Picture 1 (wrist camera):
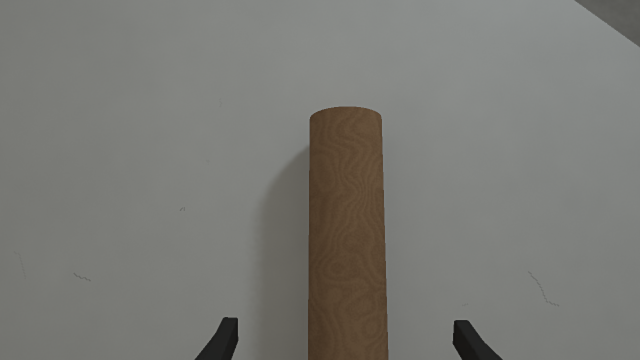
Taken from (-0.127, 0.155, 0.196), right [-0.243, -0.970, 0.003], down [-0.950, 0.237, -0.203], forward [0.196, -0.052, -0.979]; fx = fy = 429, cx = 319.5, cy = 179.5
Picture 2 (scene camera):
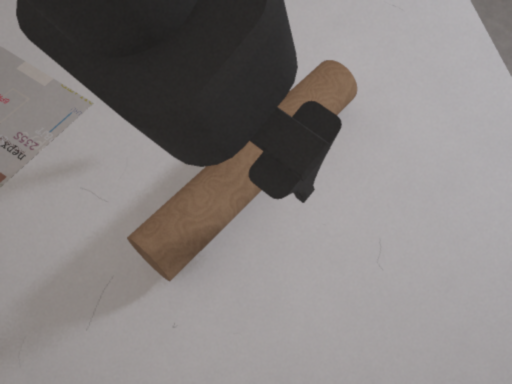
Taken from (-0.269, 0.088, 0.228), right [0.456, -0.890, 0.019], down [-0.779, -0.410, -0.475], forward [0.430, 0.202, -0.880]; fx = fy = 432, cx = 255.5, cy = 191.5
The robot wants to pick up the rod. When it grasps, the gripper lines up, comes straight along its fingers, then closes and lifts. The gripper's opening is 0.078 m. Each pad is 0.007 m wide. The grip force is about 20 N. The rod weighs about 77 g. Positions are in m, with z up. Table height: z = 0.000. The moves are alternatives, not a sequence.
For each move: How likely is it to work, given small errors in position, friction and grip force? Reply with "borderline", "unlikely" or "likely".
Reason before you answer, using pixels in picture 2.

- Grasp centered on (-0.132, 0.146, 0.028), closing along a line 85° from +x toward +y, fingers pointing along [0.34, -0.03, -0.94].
Open fingertips: (212, 101) and (328, 162)
Their height above the table: 0.028 m
Way in: clear.
The fingers overlap it by 0.005 m from their tips.
They meet a corner or a slope.
That's too steep for friction to hold.
Answer: unlikely

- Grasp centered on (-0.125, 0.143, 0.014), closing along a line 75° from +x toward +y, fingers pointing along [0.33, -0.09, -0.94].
Open fingertips: (230, 103) and (328, 175)
Their height above the table: 0.014 m
Way in: clear.
The fingers overlap it by 0.019 m from their tips.
Width at the pads: 0.030 m
Once gripped, the pads press on it head-on.
Weight: about 77 g
Center of mass: (253, 159)
The pads can hold that.
Answer: likely

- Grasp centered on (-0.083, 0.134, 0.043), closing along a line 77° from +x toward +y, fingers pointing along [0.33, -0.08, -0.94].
Open fingertips: (273, 30) and (382, 95)
Their height above the table: 0.043 m
Way in: clear.
Between the pads: nothing. They close 0.011 m short of it.
Answer: unlikely

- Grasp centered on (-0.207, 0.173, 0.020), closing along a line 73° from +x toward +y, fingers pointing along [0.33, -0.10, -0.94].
Open fingertips: (113, 176) and (208, 271)
Their height above the table: 0.020 m
Way in: clear.
The fingers overlap it by 0.014 m from their tips.
Width at the pads: 0.030 m
Once gripped, the pads press on it about 10° from head-on.
Weight: about 77 g
Center of mass: (253, 159)
The pads can hold that.
Answer: likely

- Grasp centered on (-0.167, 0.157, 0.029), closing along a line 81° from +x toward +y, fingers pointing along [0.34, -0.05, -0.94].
Open fingertips: (167, 133) and (281, 207)
Their height above the table: 0.029 m
Way in: clear.
The fingers overlap it by 0.004 m from their tips.
They meet a corner or a slope.
That's too steep for friction to hold.
Answer: unlikely
